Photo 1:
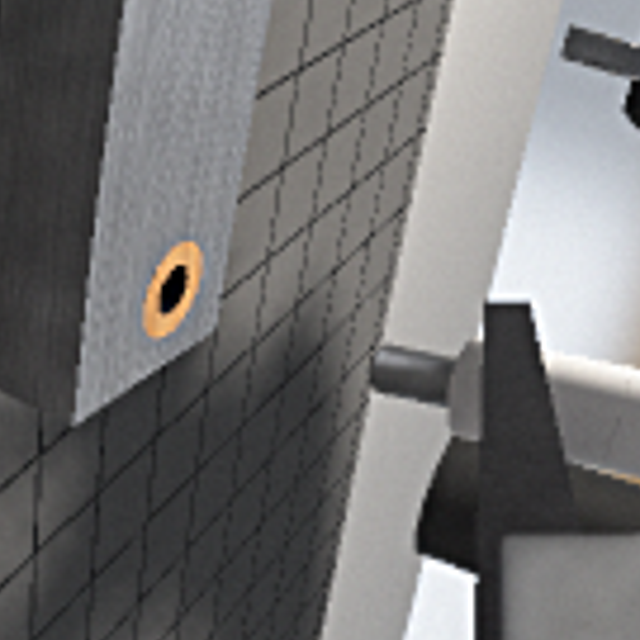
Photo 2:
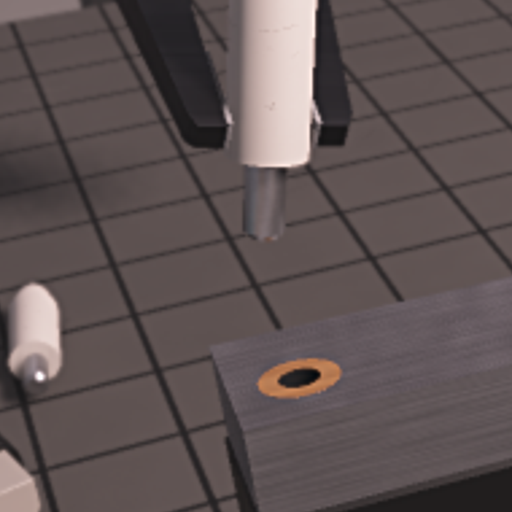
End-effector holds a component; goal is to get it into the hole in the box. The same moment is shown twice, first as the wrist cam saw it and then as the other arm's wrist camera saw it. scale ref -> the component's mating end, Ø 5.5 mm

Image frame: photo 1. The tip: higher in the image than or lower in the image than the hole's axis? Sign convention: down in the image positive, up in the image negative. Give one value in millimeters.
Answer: -0.9
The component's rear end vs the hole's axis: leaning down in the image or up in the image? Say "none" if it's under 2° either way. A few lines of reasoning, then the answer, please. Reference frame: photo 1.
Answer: Tip at (376, 367)
20 mm back along its center line: (547, 403)
If it were straight, that would be at (543, 437)
The difference has a component of 32.0 px up in the image
At about 9.58 px/mm, that's 32.0 / 9.58 = 3.3 mm
Its rear end leans asin(3.3 / 20) = 9° that way, so its tip points down in the image
=> Up
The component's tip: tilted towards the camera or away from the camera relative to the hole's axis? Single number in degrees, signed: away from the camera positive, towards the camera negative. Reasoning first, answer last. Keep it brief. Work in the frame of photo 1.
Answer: If it were straight, the component would be seen about 72° from end-on
It's seen about 65° from end-on
Its rear end leans 72 - 65 = 7° towards the camera, so its tip points away from the camera
=> 7
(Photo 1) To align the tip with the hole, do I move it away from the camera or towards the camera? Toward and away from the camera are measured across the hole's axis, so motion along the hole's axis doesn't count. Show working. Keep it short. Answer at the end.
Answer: Photo 1: tip at (376, 367), hole at (173, 289)
Photo 2: tip at (263, 236), hole at (299, 378)
Let g be the gap along the axis, d the offset away from photo 1's camera, and s the offset downward in photo 1
s ≈ -0.9 mm
In photo 1 it looks 23.5 mm out along the axis: 0.9 g + 0.44 d = 23.5
In photo 2 it looks 19.3 mm out along the axis: 0.9 g - 0.4 d + 0.18 s = 19.3
Solving: g = 23.8 mm, d = 4.8 mm
=> Towards
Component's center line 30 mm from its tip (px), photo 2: (272, 11)
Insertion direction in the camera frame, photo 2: [0.07, 0.90, 0.43]
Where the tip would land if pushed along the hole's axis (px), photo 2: (293, 394)
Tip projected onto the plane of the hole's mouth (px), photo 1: (193, 289)
